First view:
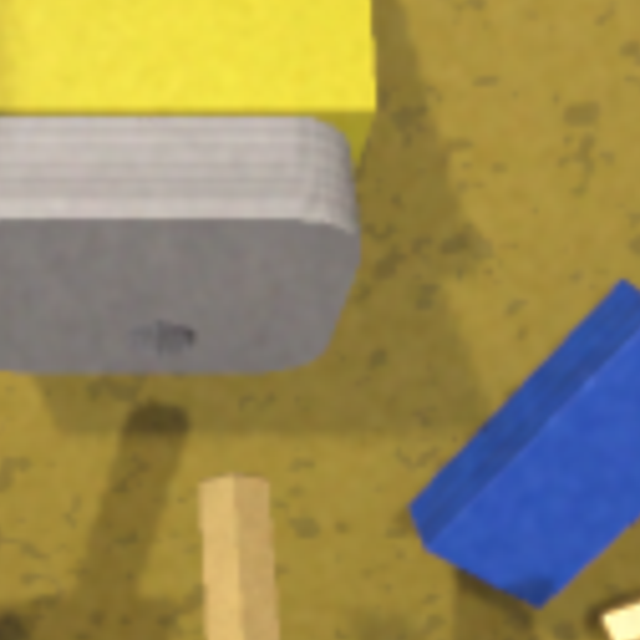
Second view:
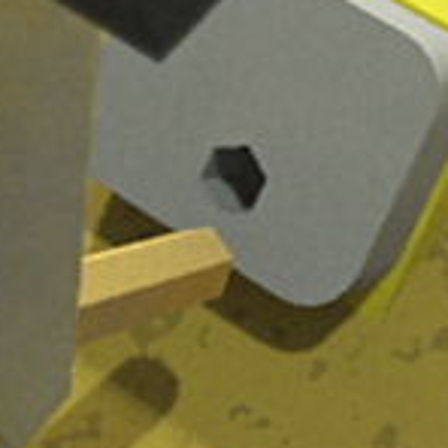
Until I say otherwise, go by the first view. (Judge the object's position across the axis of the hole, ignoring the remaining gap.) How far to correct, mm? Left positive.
8.8 mm

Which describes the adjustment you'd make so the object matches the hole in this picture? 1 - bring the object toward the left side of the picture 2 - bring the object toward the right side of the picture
1

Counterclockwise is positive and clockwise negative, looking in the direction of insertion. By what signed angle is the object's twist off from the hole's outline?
+7°

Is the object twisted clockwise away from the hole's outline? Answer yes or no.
No

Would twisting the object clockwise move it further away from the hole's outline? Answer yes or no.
No

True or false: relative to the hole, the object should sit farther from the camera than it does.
False

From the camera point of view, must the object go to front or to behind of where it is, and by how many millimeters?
To front, 5.5 mm
